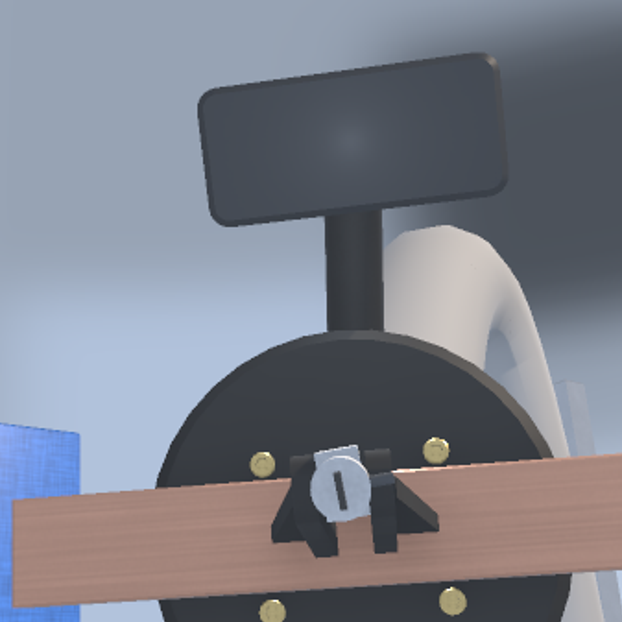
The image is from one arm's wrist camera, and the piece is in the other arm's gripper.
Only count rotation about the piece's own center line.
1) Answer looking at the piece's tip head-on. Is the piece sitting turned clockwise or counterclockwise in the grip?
Counterclockwise

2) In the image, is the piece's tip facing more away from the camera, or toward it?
Toward
